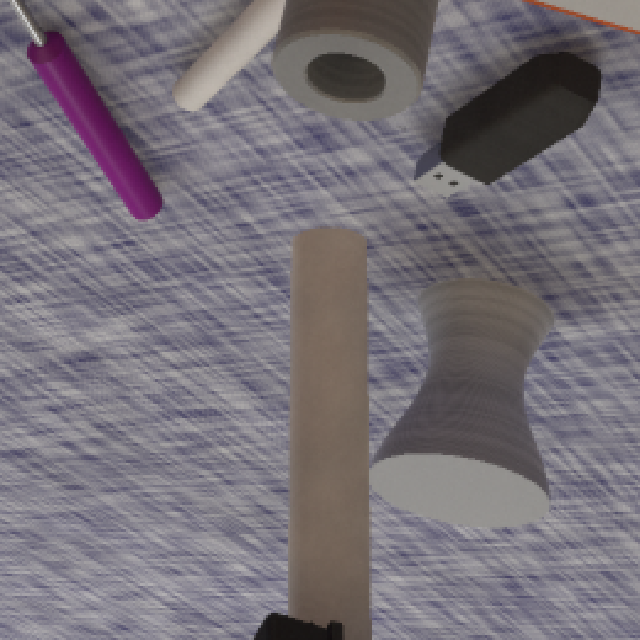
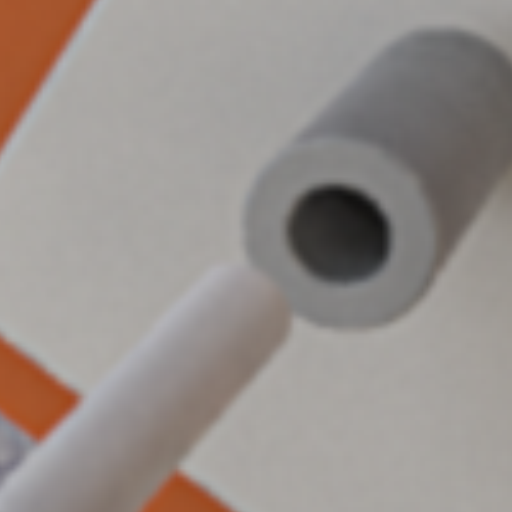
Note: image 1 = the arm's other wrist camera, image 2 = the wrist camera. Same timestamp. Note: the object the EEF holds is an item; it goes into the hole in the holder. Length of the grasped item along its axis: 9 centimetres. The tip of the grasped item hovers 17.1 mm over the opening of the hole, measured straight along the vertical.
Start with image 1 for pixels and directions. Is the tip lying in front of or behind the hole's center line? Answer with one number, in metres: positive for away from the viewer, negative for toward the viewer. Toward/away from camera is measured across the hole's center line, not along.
0.0022
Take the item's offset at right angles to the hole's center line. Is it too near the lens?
No
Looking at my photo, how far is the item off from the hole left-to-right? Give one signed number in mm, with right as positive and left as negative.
+1.7 mm
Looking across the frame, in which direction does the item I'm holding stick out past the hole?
To the right.
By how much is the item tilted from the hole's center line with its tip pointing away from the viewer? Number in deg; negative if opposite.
-3.4
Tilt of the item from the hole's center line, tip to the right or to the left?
left
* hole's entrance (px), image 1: (345,78)
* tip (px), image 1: (329,243)
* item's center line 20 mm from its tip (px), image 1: (329,447)
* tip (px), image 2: (242,310)
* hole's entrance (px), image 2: (338,236)
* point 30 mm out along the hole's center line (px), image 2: (230,366)
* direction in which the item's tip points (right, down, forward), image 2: [0.54, -0.31, 0.78]
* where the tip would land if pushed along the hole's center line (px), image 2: (302,241)
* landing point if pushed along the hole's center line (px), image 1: (360,94)
